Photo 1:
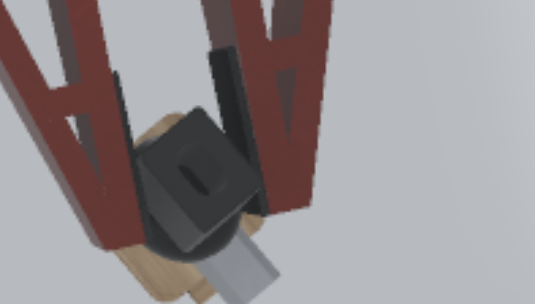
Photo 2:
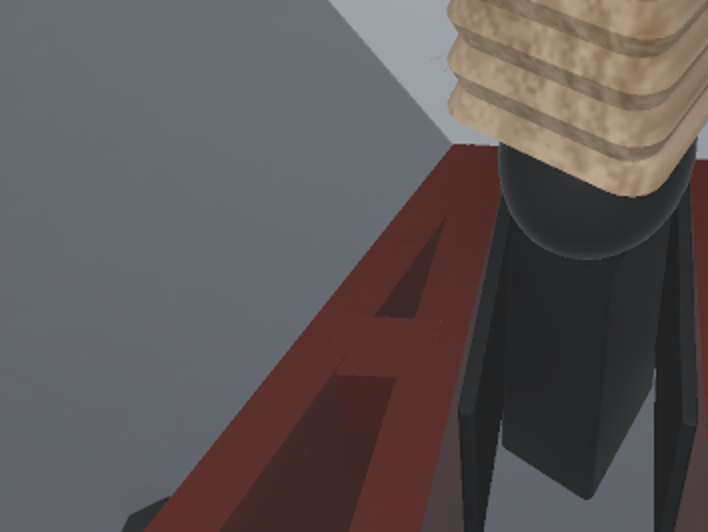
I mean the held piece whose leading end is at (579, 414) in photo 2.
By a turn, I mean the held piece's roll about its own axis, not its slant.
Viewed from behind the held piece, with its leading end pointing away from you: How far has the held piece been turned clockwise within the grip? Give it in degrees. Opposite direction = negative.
28

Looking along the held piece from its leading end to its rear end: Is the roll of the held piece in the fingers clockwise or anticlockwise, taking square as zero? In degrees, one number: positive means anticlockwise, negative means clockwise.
28

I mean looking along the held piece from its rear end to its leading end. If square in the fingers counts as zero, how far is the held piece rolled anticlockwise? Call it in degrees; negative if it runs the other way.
-28

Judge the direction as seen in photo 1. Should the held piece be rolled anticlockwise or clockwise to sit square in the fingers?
clockwise
